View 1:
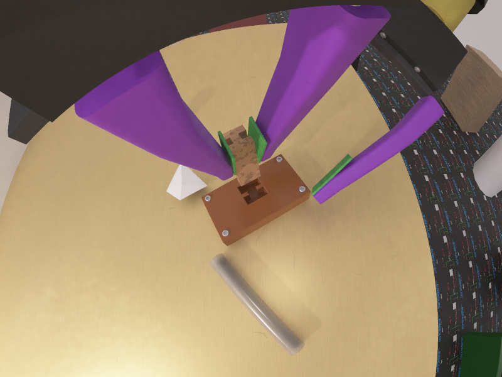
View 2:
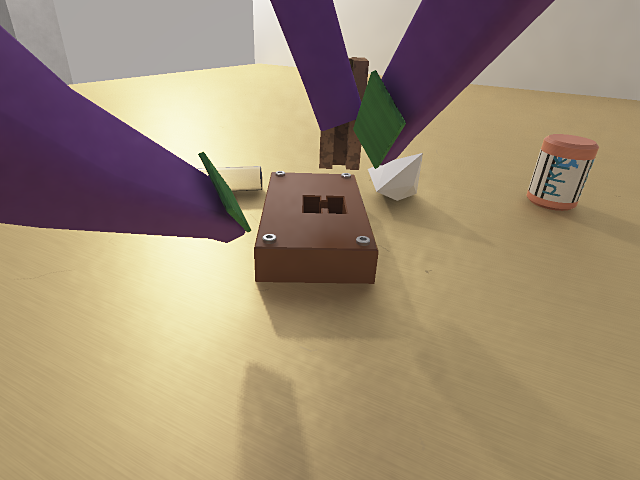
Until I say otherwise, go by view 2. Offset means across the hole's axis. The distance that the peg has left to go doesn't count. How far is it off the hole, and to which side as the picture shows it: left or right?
5.4 mm to the right
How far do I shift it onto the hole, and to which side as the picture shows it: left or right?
5.4 mm to the left
